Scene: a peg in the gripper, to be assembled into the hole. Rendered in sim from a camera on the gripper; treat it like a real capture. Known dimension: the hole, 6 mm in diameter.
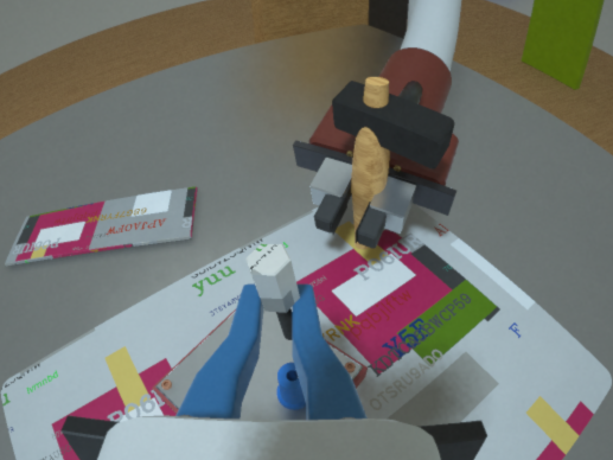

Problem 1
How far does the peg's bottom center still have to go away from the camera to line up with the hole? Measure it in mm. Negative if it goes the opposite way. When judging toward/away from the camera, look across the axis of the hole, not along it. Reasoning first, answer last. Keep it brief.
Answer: Bottom at (290, 334), hole at (292, 375)
Gap along the axis ≈ 43.0 mm
Pushed straight in, it lands at (295, 378)
Its miss has a component of 3.2 px nearer to the camera
Scale that way ≈ 1.82 px/mm
Offset = 3.2 / 1.82 = 1.8 mm
Answer: 1.8
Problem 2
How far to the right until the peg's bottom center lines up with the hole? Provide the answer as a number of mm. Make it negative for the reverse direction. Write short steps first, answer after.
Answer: Bottom at (290, 334), hole at (292, 375)
Gap along the axis ≈ 43.0 mm
Pushed straight in, it lands at (295, 378)
Its miss has a component of 3.0 px to the right
Scale that way ≈ 2.02 px/mm
Offset = 3.0 / 2.02 = 1.5 mm
Answer: -1.5
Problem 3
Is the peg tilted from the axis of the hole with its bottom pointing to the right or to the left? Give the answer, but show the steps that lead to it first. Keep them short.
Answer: Bottom at (290, 334)
30 mm back along its center line: (277, 289)
If it were straight, that would be at (286, 288)
The difference has a component of 9.0 px to the left
At about 2.93 px/mm, that's 9.0 / 2.93 = 3.1 mm
Its top leans asin(3.1 / 30) = 6° that way, so its bottom points to the right
Answer: Right
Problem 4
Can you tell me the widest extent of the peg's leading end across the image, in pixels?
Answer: 14
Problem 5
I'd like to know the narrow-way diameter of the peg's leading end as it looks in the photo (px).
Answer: 12
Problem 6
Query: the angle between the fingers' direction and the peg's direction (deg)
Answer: 71
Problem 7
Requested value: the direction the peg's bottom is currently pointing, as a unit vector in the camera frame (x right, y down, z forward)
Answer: [0.15, 0.62, 0.77]
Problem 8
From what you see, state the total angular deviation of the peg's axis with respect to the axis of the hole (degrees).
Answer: 6
